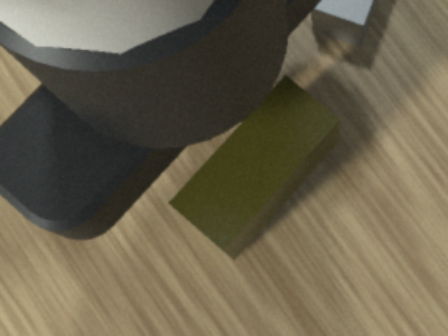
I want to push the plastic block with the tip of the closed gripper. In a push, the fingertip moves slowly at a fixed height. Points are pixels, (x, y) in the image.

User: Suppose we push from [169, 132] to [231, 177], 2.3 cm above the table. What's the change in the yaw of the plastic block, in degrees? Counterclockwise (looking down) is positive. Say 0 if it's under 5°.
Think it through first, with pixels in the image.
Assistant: In the image, it goes mostly right.
The center of mass is at [259, 170]. Projected to the push's height, it's at [257, 166].
The push's line passes below the center of mass.
Pushing right, below the center of mass, turns it counterclockwise.
Answer: 11
